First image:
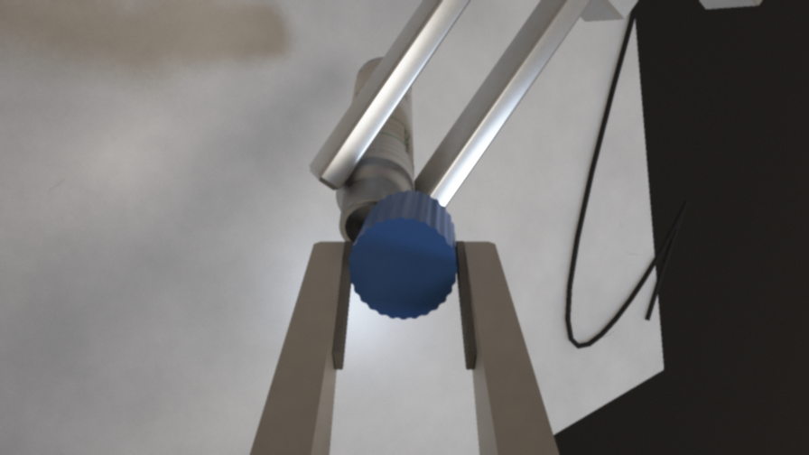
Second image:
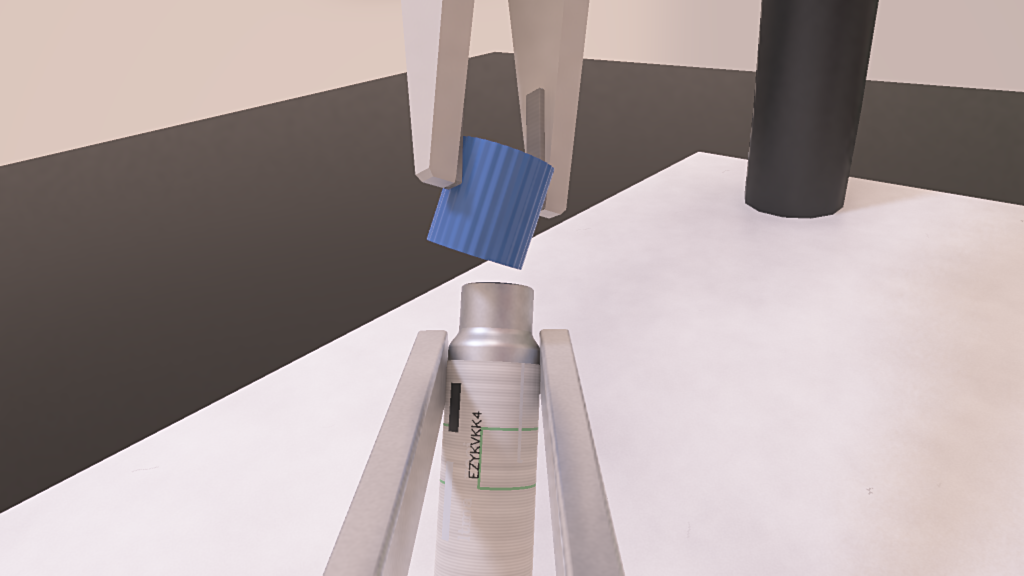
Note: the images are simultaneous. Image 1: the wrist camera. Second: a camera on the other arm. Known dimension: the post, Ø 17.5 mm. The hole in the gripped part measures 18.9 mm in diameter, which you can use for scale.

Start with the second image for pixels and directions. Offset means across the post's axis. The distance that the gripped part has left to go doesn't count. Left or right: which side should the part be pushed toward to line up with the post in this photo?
right
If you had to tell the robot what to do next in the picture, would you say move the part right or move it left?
I'd say move it right.
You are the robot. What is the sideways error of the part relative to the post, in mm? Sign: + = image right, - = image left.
-6 mm
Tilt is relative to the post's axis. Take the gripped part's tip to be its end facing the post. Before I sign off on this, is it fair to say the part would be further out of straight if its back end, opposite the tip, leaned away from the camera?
No
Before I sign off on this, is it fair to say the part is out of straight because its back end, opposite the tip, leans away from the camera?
No
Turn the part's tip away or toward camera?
toward
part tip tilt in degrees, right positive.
-15
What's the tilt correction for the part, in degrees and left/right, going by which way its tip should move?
15° right
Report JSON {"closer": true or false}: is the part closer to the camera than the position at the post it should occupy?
{"closer": true}
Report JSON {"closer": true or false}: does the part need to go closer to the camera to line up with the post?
{"closer": false}
